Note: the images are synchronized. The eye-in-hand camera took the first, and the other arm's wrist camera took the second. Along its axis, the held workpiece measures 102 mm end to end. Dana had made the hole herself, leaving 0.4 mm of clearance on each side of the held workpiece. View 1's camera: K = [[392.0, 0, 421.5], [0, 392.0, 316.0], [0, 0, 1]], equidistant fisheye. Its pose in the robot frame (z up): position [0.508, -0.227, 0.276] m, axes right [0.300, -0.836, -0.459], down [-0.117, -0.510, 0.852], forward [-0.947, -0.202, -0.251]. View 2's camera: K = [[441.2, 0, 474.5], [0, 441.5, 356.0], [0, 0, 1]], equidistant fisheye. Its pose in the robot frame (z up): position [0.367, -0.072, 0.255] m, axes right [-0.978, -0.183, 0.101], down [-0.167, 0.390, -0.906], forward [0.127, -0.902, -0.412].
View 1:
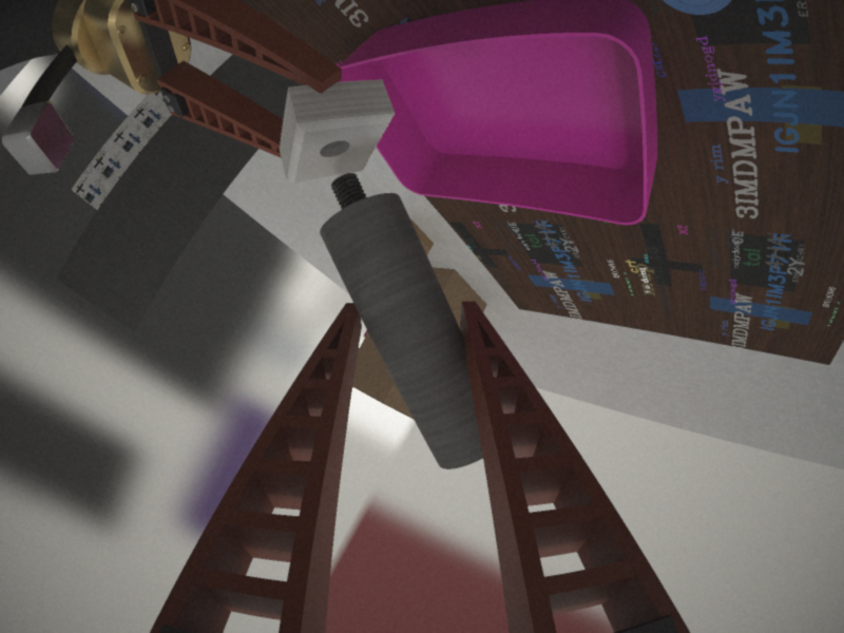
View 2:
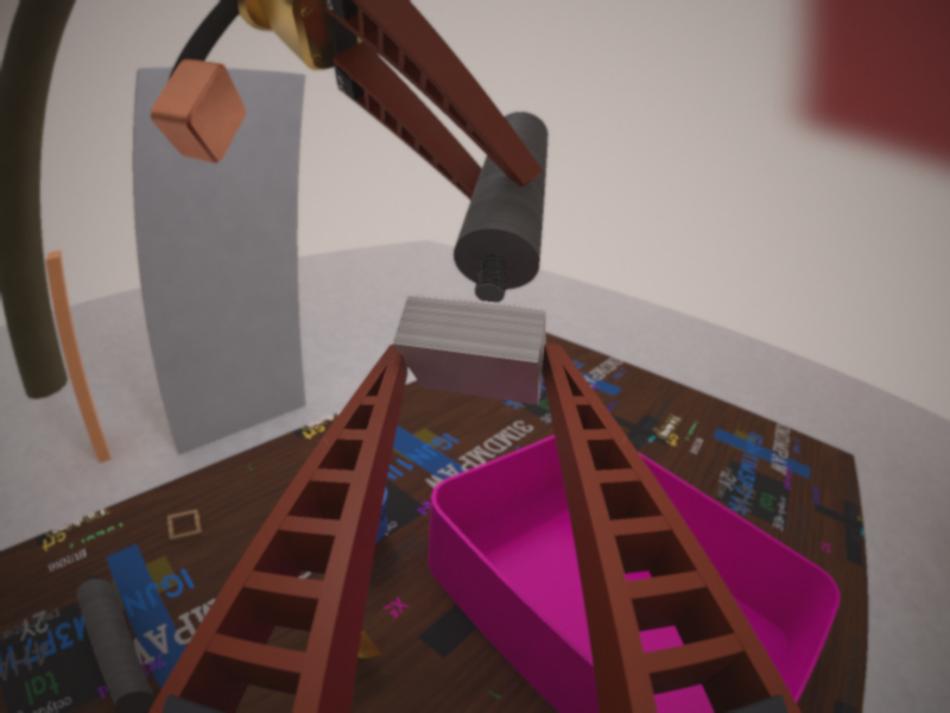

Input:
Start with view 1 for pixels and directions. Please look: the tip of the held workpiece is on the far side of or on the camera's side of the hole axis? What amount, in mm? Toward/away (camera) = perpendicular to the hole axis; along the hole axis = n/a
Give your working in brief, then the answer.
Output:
View 1: tip at (343,180), hole at (334,149)
View 2: tip at (489,294), hole at (470,320)
Let g be the gap along the axis, d the offset away from view 1's camera, and s the offset to the right in view 1
s ≈ -0.2 mm
In view 1 it looks 11.4 mm out along the axis: 0.88 g + 0.47 d = 11.4
In view 2 it looks 4.0 mm across the axis (right is positive): 1.0 d - 0.07 s = 4.0
Solving: g = 10.8 mm, d = 4.0 mm
Final answer: 4.0 mm to the far side
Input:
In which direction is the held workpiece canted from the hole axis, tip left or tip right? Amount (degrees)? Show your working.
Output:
Tip at (343,180)
50 mm back along its center line: (404,309)
If it were straight, that would be at (386,317)
The difference has a component of 19.8 px right
At about 3.06 px/mm, that's 19.8 / 3.06 = 6.5 mm
Its rear end leans asin(6.5 / 50) = 7° that way, so its tip points left
Final answer: 7° left
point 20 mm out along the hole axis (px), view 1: (350,199)
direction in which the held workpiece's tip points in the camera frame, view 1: [-0.43, -0.90, 0.01]
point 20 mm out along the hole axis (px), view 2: (482,268)
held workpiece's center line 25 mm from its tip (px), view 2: (500,241)
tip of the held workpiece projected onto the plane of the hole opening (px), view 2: (482,323)
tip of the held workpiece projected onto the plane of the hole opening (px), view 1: (335,154)
